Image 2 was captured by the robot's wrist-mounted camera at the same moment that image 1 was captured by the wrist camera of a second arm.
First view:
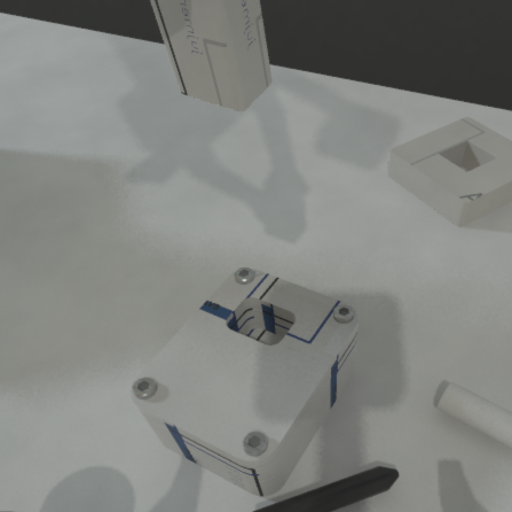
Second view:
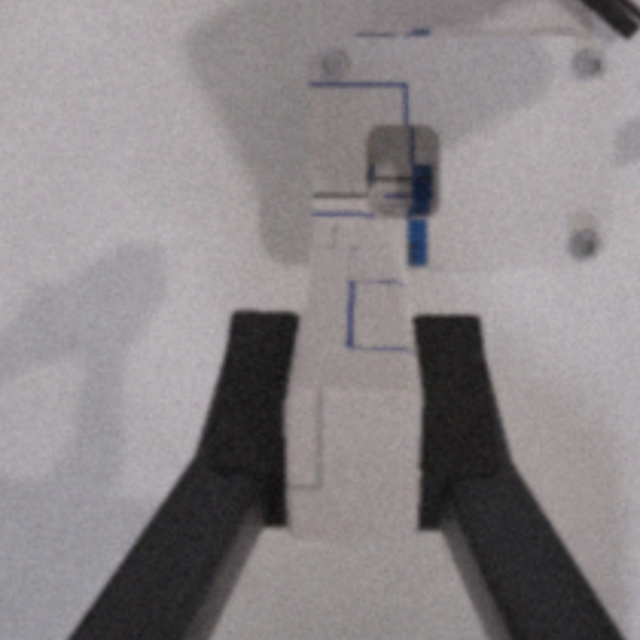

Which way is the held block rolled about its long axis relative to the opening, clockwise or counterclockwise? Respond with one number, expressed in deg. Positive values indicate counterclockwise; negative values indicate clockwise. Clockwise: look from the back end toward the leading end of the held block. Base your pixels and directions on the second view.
-2.2

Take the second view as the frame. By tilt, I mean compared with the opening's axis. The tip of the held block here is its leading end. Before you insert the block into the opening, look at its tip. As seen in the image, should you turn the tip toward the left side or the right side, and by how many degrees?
The right side, 7.8 degrees

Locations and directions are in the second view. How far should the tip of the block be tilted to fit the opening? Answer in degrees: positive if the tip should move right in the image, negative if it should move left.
+7.8°

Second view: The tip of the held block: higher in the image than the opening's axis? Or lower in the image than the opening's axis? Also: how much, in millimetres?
Higher, 2 mm

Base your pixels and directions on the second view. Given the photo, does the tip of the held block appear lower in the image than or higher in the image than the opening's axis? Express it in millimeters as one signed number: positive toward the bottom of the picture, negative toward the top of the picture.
-2
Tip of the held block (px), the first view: (226, 88)
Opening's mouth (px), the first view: (261, 320)
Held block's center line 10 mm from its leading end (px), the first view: (212, 29)
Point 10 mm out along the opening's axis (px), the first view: (257, 298)
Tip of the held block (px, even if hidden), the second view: (356, 279)
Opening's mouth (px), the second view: (403, 172)
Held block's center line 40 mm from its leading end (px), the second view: (353, 430)
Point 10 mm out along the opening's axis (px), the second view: (398, 184)
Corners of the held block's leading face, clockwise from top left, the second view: (319, 225), (396, 226), (392, 330), (318, 329)
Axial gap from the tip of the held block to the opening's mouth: 67 mm
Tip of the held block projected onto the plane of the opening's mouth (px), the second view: (402, 165)
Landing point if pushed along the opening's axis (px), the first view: (265, 321)
